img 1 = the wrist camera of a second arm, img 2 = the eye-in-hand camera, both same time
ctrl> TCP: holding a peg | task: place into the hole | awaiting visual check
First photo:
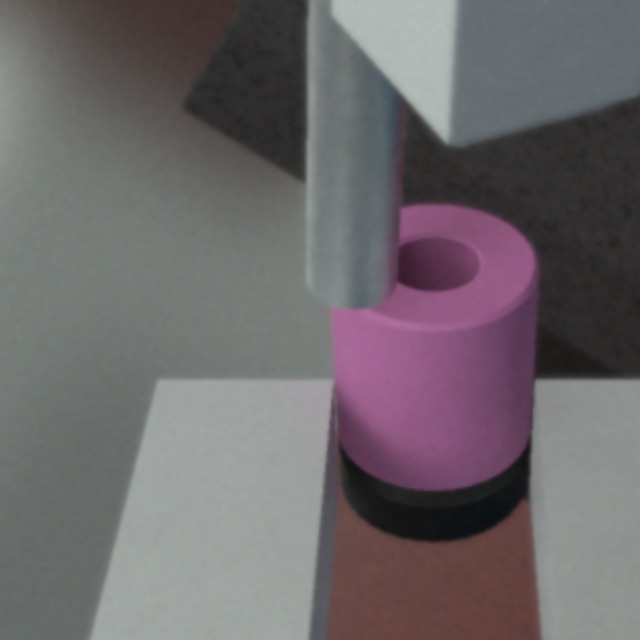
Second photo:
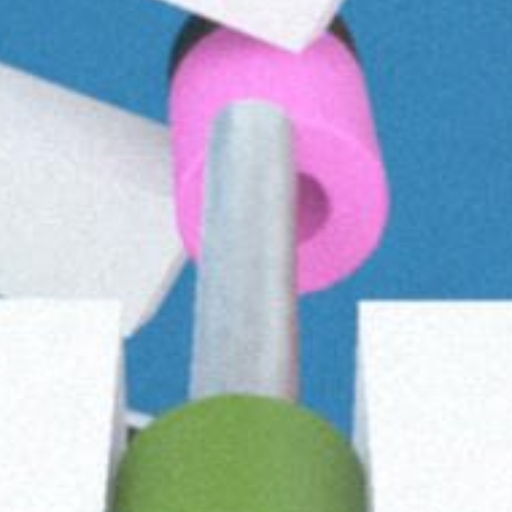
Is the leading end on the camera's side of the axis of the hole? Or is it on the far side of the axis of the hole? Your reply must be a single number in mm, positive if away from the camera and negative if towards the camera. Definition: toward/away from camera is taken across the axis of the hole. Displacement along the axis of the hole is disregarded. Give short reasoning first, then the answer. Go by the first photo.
The first photo: leading end at (351, 280), hole at (434, 261)
The second photo: leading end at (252, 138), hole at (282, 211)
Let g be the gap along the axis, d the offset away from the first photo's camera, and s the offset to the right in the first photo
s ≈ -6.0 mm
In the first photo it looks -1.4 mm out along the axis: 0.8 g + 0.59 d + 0.02 s = -1.4
In the second photo it looks -1.4 mm across the axis (right is positive): 0.84 d - 0.55 s = -1.4
Solving: g = 2.5 mm, d = -5.6 mm
Final answer: -5.6
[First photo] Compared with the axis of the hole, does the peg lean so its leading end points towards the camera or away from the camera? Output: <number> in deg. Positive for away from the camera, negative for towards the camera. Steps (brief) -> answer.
Leading end at (351, 280)
10 mm back along its center line: (355, 166)
If it were straight, that would be at (346, 161)
The difference has a component of 4.7 px towards the camera
At about 8.15 px/mm, that's 4.7 / 8.15 = 0.6 mm
Its back end leans asin(0.6 / 10) = 3° that way, so its leading end points away from the camera
Final answer: 3
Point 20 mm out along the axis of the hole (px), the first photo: (434, 20)
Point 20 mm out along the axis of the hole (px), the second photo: (304, 374)
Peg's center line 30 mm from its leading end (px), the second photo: (243, 409)
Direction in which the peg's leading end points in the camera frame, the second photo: [0.01, -0.58, 0.81]
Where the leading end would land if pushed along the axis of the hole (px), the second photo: (250, 120)
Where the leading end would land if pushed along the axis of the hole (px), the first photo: (352, 308)
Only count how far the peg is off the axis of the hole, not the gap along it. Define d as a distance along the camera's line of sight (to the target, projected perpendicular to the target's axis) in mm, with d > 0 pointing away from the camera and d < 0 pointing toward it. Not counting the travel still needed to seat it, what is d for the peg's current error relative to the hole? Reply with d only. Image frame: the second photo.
-8.1
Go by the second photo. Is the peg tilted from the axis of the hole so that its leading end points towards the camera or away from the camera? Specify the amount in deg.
Towards, 1 deg
